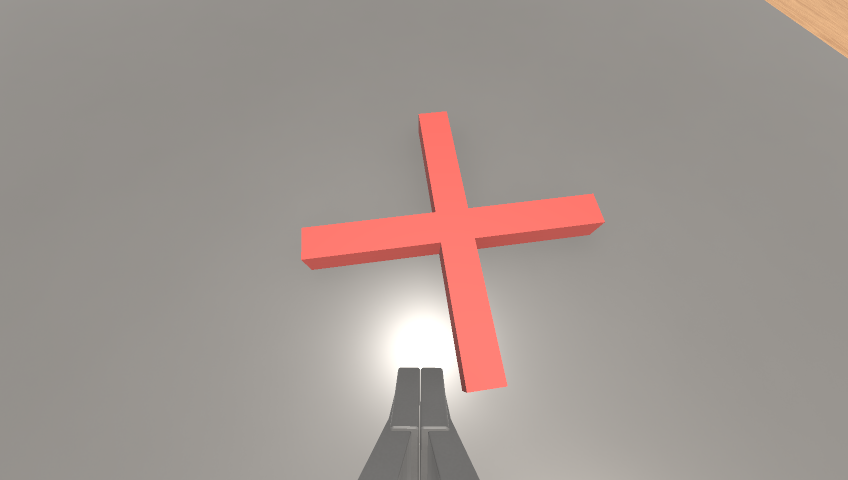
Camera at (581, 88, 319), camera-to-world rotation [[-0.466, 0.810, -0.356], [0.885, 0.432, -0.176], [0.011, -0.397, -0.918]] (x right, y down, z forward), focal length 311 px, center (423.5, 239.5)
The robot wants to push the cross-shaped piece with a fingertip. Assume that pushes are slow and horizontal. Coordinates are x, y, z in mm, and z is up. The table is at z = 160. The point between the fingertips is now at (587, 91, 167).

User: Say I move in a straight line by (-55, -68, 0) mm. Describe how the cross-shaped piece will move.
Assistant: It slides, and turns clockwise by about 20° (seen from above).

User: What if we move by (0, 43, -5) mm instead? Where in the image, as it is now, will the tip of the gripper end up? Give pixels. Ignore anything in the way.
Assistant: (507, 441)
